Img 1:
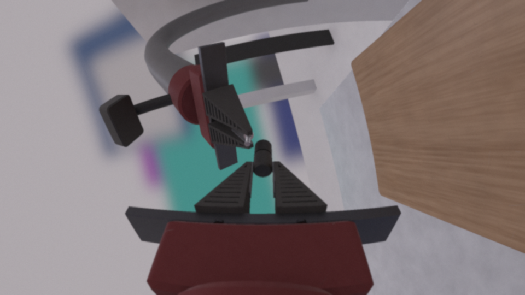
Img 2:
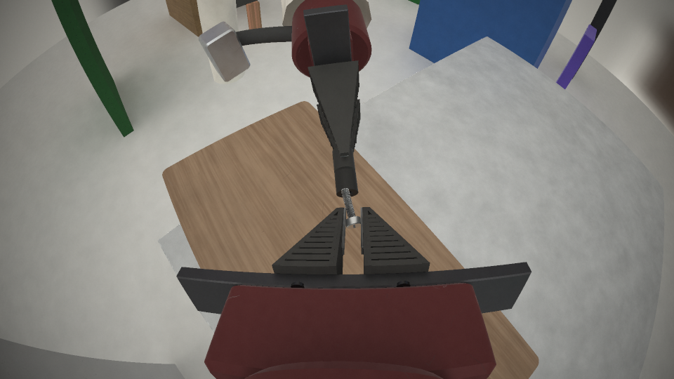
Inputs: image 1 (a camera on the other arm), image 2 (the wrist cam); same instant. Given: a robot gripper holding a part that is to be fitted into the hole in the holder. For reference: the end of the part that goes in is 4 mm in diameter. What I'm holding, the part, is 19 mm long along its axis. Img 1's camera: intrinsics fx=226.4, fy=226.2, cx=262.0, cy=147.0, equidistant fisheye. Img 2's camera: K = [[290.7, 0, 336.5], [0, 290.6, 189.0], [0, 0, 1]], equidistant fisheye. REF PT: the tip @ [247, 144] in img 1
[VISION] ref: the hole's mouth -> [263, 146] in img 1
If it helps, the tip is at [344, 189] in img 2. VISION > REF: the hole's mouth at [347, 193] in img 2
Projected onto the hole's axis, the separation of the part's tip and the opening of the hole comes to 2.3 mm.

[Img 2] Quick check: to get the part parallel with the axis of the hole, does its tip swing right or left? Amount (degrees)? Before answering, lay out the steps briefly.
Tip at [344, 189]
10 mm back along its center line: [349, 208]
If it were straight, that would be at [346, 208]
The difference has a component of 2.7 px right
At about 2.07 px/mm, that's 2.7 / 2.07 = 1.3 mm
Its back end leans asin(1.3 / 10) = 7° that way, so its tip points left
Final answer: 7 deg right
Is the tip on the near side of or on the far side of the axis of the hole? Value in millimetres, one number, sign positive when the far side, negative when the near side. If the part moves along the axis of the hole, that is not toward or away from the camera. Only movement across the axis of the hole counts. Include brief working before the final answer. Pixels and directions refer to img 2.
Img 2: tip at [344, 189], hole at [347, 193]
Img 1: tip at [247, 144], hole at [263, 146]
Let g be the gap along the axis, d the offset away from img 2's camera, and s the offset to the right in img 2
s ≈ -1.1 mm
In img 2 it looks -2.0 mm out along the axis: 0.93 g + 0.37 d = -2.0
In img 1 it looks -11.3 mm across the axis (right is positive): 1.0 d + 0.06 s = -11.3
Solving: g = 2.3 mm, d = -11.2 mm
Final answer: -11.2
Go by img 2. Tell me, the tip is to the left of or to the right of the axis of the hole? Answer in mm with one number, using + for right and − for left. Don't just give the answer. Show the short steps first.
Tip at [344, 189], hole at [347, 193]
Gap along the axis ≈ 2.3 mm
Pushed straight in, it lands at [344, 185]
Its miss has a component of 2.2 px left
Scale that way ≈ 1.93 px/mm
Offset = 2.2 / 1.93 = 1.1 mm
Final answer: -1.1
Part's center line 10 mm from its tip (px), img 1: [248, 138]
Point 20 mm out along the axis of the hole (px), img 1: [263, 133]
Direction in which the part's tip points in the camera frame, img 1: [0.00, 0.41, -0.91]
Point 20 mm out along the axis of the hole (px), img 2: [351, 229]
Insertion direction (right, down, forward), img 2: [-0.09, -0.92, 0.39]
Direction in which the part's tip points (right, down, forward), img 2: [-0.22, -0.89, 0.41]
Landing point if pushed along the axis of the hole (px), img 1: [247, 145]
